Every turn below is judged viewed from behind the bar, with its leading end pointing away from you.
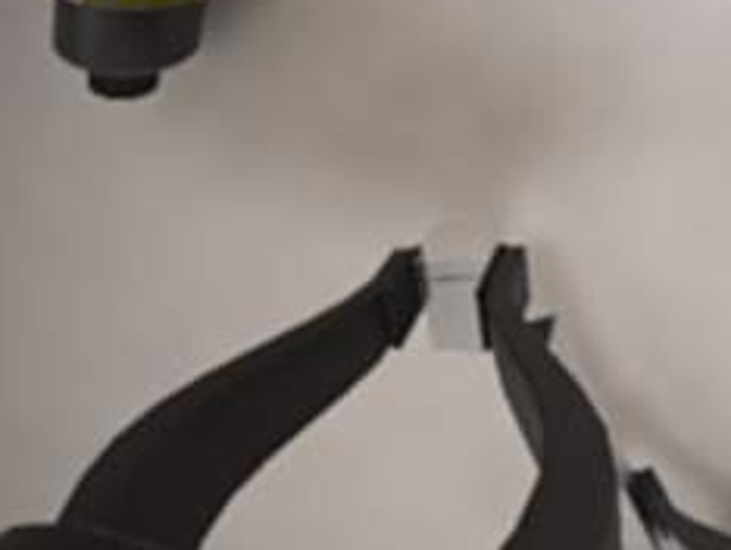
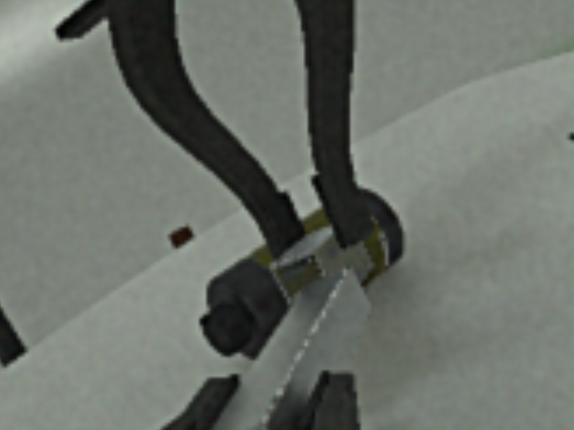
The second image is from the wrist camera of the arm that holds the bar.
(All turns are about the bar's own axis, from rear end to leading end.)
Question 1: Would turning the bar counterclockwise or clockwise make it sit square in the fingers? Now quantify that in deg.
Clockwise, 21.1°
